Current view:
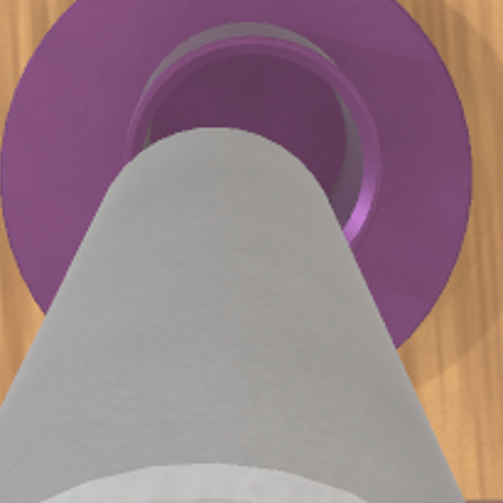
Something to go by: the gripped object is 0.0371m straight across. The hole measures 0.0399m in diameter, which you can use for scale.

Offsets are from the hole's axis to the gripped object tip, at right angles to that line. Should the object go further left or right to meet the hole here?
right

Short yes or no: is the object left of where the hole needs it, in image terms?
Yes

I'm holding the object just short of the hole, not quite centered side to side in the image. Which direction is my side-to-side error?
Leftward.

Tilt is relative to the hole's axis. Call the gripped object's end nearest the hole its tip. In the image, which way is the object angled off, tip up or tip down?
Tip down

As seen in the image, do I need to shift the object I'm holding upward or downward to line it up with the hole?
upward
